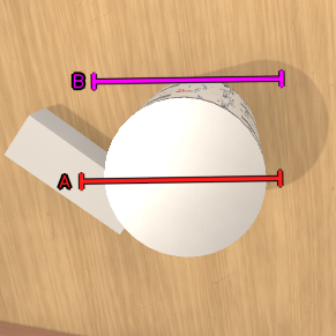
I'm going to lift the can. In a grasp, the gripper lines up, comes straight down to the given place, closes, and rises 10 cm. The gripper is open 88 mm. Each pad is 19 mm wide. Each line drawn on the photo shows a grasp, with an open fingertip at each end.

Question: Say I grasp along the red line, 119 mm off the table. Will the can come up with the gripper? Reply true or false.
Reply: false
